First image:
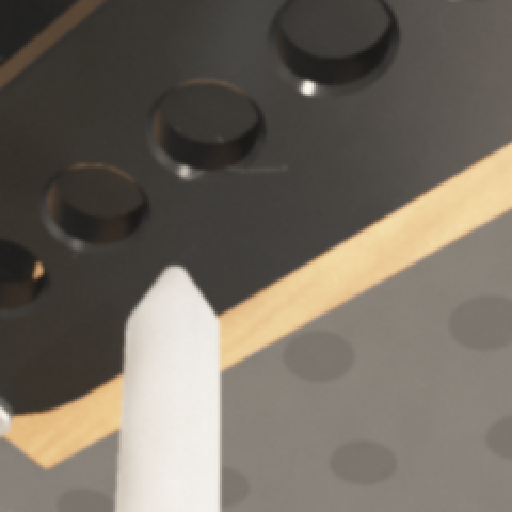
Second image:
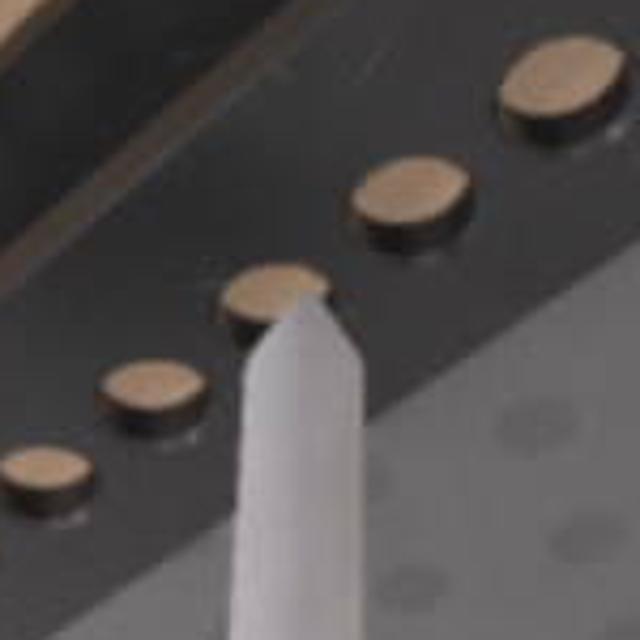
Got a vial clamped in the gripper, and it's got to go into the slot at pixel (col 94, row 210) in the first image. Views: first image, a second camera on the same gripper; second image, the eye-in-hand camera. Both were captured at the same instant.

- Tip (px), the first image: [174, 274]
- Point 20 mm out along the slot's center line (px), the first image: [61, 351]
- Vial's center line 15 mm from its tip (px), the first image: [171, 390]
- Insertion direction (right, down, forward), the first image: [0.20, -0.77, 0.61]
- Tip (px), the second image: [306, 302]
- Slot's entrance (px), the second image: [413, 215]
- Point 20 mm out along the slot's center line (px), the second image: [444, 399]
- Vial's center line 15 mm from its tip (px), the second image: [302, 448]
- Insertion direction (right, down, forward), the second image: [0.01, -0.78, 0.63]
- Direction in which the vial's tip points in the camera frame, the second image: [0.10, -0.78, 0.62]
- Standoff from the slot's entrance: 0.9 cm
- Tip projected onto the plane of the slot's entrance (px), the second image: [298, 224]
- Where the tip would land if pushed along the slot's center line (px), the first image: [185, 214]

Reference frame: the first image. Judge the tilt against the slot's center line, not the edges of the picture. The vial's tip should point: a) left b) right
b

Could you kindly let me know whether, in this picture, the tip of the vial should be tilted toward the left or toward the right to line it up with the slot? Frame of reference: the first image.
The tip should be tilted toward the right.

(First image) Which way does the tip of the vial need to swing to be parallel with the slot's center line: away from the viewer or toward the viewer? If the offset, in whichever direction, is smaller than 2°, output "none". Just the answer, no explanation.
none

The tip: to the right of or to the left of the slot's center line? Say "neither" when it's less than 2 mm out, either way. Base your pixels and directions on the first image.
Right

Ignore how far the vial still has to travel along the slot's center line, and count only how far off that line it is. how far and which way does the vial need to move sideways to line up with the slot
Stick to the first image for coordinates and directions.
9 mm left

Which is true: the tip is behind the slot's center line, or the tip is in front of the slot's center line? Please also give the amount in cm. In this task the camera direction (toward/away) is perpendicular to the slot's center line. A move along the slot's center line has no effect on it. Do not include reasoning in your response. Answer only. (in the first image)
0.2 cm in front

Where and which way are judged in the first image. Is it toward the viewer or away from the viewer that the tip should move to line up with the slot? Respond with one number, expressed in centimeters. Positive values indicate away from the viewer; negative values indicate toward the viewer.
0.2
